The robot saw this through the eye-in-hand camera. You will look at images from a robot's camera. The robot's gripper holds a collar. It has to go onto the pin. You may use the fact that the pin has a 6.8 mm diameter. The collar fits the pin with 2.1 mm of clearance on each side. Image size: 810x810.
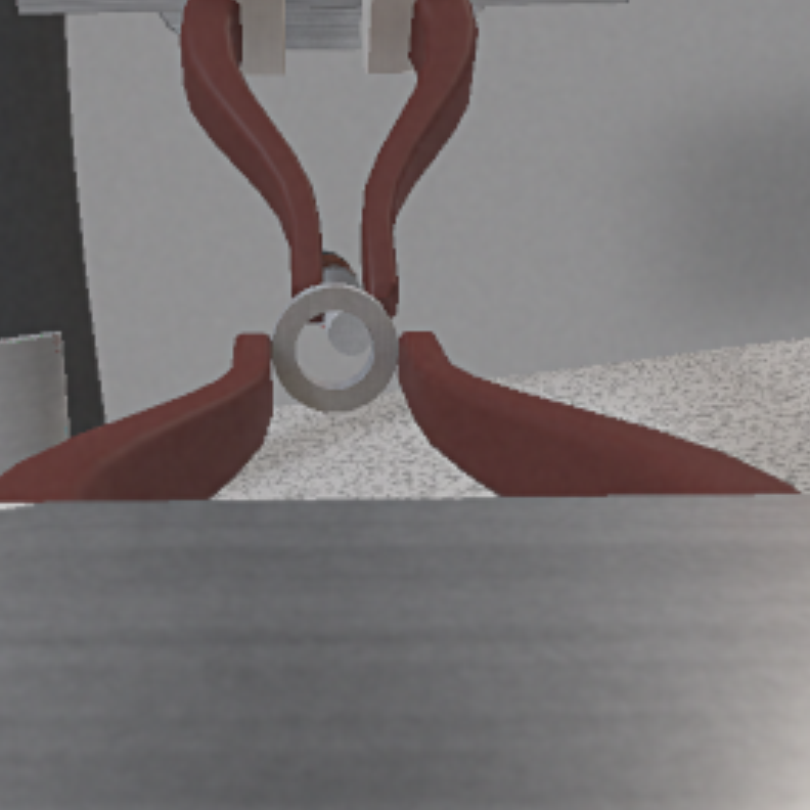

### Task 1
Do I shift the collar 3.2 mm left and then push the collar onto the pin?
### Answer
No. That move goes the wrong way. Shift the collar 3.2 mm right. Then push it straight on.

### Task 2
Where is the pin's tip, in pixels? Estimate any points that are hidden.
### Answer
[351, 332]

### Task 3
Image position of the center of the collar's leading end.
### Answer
[332, 344]

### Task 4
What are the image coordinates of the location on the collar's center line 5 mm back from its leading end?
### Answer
[334, 349]

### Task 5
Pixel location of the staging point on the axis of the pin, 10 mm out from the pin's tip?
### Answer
[356, 342]

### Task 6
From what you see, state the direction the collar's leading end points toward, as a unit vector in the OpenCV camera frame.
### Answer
[0.02, -0.19, 0.98]

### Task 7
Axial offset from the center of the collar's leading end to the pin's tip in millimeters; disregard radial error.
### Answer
Unclear when looking along the axis: about 0 to 13 mm. A look from the side would settle it.

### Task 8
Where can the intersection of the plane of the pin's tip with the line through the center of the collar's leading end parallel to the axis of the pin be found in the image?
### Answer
[329, 336]

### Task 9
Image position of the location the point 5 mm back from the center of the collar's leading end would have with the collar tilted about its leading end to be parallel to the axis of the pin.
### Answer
[334, 349]

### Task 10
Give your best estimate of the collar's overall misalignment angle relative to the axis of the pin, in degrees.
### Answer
0

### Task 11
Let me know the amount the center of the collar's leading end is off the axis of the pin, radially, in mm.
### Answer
3.3
